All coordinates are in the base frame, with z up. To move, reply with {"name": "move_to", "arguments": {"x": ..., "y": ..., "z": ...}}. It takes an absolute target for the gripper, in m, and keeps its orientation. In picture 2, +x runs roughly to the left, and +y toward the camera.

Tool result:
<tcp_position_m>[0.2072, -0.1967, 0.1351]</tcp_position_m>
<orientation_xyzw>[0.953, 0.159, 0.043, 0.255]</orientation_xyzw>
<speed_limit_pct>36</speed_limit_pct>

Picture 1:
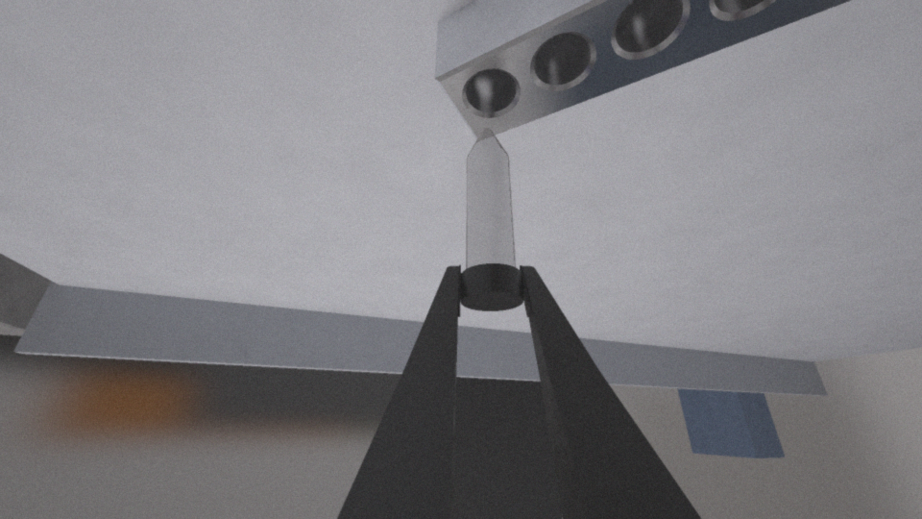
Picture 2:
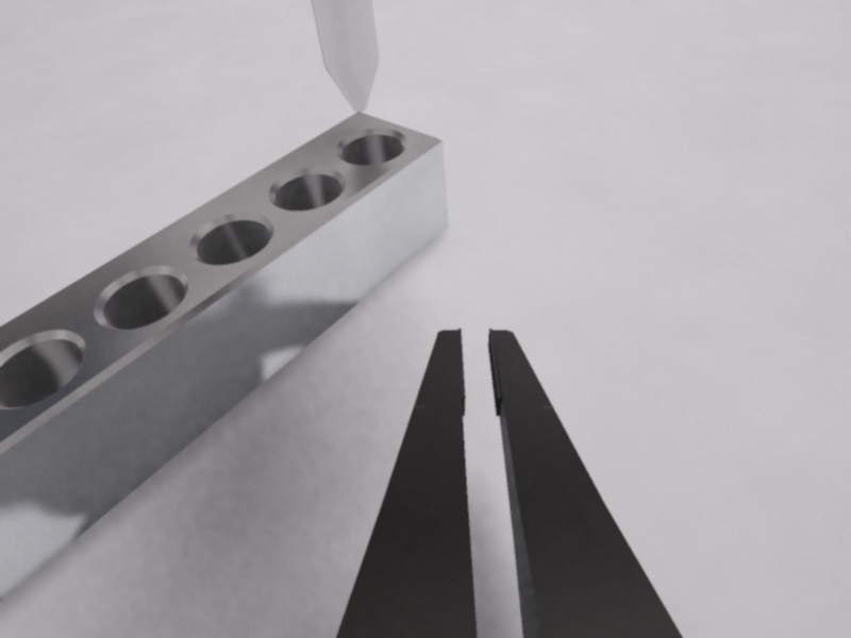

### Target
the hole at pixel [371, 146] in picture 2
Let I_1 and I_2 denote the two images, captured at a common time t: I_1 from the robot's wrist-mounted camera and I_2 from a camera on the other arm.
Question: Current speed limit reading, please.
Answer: 36%

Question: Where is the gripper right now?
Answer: [0.2072, -0.1967, 0.1351]

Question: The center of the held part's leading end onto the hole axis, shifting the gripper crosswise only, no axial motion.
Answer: {"name": "move_to", "arguments": {"x": 0.2036, "y": -0.1810, "z": 0.1351}}
